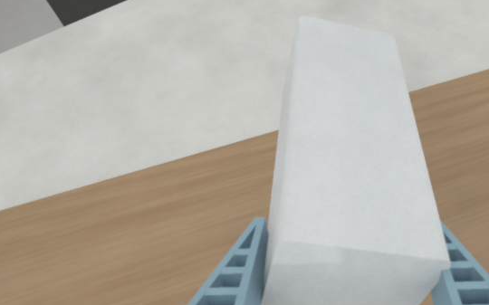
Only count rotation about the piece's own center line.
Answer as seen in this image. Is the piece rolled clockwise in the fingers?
Yes
